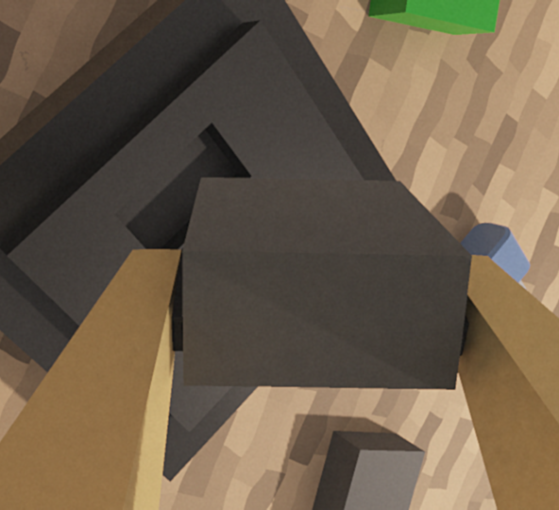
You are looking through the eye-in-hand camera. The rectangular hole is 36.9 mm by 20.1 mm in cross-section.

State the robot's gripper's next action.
Swing the held peg's tail end 14 deg toward the top of the picture and 25 deg away from the viewer, pivoting on its leading end. Turn it 39 deg anticlockwise, as seen from its tail end. Move the held peg 12.4 mm away from the viewer. Then push it straight in.
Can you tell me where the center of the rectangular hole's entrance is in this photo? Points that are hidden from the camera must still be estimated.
(186, 194)
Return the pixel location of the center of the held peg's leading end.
(298, 228)
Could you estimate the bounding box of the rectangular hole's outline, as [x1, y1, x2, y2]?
[114, 122, 251, 266]
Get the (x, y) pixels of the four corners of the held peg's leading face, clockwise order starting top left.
(201, 177), (400, 181), (391, 278), (201, 274)
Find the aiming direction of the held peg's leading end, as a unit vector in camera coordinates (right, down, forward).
[0.00, -0.31, 0.95]
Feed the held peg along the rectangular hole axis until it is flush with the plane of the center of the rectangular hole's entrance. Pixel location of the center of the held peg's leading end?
(147, 178)
